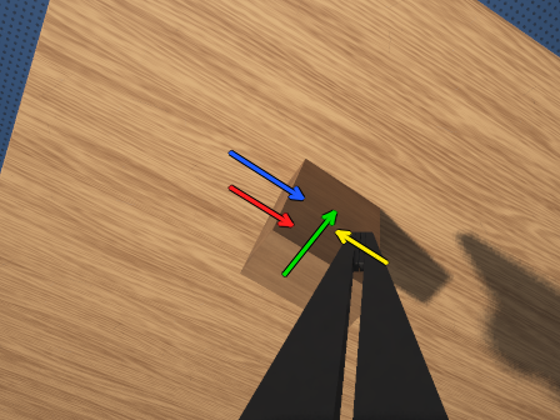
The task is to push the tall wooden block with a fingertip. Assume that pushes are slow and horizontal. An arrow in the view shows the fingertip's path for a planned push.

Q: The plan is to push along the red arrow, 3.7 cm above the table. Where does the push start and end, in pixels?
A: From (231, 187) to (291, 224)

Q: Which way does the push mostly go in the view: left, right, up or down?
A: right

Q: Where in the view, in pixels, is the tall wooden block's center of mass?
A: (322, 234)

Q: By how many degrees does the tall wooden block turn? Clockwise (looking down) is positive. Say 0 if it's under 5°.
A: -8
